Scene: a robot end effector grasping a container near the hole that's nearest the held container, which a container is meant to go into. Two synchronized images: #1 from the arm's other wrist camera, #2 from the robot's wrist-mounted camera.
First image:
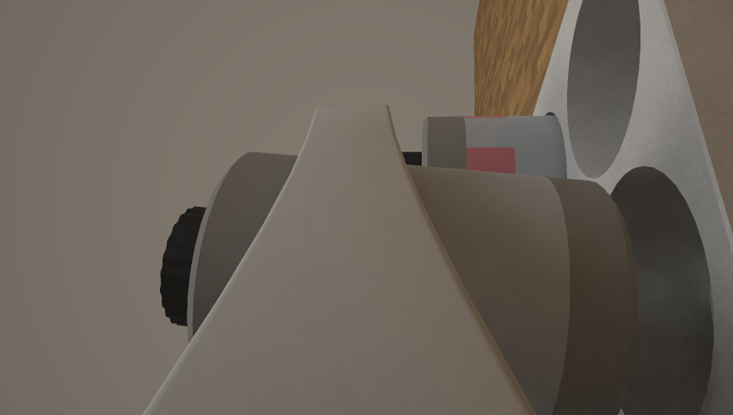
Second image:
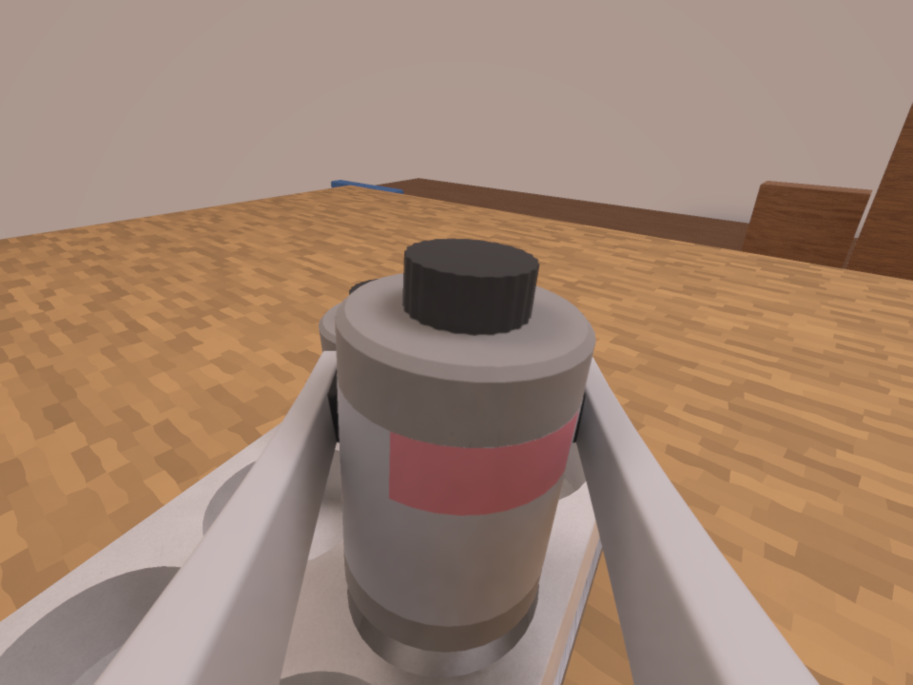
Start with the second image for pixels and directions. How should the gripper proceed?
Tilt the container's rear end 5 degrees to the left, pivoting on its leading end. Shift the container 0.4 cm further from the camera. Then guide it straight in.
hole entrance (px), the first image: (638, 298)
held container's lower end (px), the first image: (583, 308)
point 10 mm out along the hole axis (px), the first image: (592, 297)
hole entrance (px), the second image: (443, 573)
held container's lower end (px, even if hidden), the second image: (442, 557)
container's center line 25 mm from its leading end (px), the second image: (448, 494)
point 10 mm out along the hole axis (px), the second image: (443, 552)
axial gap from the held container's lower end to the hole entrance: 1.3 cm
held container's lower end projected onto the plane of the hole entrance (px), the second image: (443, 584)
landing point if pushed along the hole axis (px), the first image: (644, 310)
